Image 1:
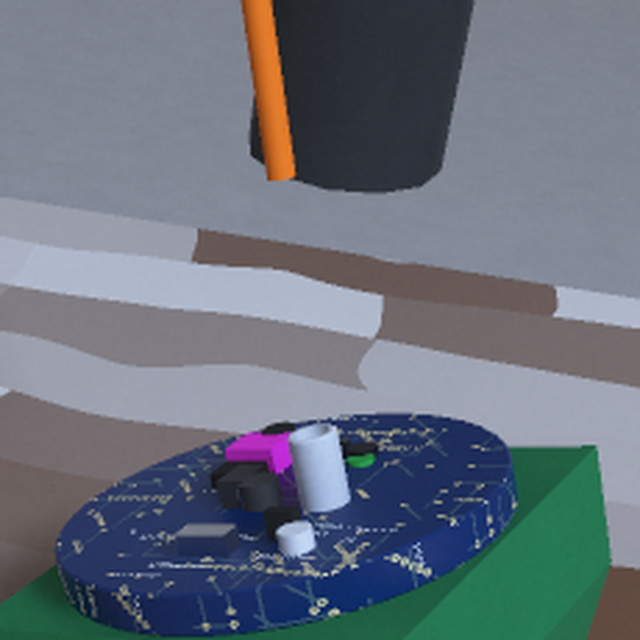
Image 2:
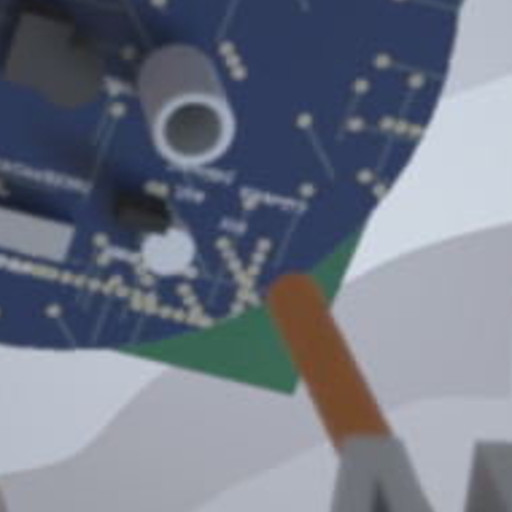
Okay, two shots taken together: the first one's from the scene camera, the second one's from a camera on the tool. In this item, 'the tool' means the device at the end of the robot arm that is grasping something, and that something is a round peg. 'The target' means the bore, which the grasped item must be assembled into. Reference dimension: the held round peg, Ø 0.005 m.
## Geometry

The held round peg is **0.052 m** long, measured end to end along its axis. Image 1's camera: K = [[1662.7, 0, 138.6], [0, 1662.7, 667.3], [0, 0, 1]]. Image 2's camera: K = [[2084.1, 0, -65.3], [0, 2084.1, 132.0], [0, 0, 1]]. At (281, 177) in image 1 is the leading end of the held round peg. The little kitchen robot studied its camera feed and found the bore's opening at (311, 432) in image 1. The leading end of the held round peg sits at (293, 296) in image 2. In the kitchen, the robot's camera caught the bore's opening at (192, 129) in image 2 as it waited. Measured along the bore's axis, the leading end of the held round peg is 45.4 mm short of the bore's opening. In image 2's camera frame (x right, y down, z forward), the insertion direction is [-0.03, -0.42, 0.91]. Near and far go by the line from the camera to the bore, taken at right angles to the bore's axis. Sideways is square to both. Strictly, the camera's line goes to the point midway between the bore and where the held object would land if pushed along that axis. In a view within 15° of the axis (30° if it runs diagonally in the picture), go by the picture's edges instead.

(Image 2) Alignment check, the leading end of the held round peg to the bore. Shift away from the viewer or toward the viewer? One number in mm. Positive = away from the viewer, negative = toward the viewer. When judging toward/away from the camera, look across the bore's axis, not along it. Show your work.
Image 2: tip at (293, 296), bore at (192, 129)
Image 1: tip at (281, 177), bore at (311, 432)
Let g be the gap along the axis, d the offset away from image 2's camera, and s the offset to the right in image 2
s ≈ 3.8 mm
In image 2 it looks 17.7 mm out along the axis: 0.44 g + 0.9 d - 0.02 s = 17.7
In image 1 it looks 44.2 mm out along the axis: 0.95 g - 0.3 d + 0.03 s = 44.2
Solving: g = 45.6 mm, d = -2.5 mm
Answer: 2.5
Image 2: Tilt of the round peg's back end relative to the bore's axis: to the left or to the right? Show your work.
Tip at (293, 296)
20 mm back along its center line: (349, 412)
If it were straight, that would be at (337, 412)
The difference has a component of 11.8 px to the right
At about 11.97 px/mm, that's 11.8 / 11.97 = 1.0 mm
Its back end leans asin(1.0 / 20) = 3° that way, so its tip points to the left
Answer: Right
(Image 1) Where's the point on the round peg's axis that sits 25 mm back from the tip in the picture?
(259, 26)
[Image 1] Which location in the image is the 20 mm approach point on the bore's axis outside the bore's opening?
(290, 327)
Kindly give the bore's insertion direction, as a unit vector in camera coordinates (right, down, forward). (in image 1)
[0.23, 0.88, 0.40]
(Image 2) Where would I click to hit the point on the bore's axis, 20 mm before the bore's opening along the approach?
(220, 208)
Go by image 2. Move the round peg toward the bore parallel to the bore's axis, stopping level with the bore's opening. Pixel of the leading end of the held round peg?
(218, 99)
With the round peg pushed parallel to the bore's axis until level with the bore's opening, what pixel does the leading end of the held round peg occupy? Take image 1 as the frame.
(329, 423)
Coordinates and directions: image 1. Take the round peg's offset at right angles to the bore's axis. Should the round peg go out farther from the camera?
No
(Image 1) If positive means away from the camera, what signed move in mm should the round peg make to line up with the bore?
-2.8 mm
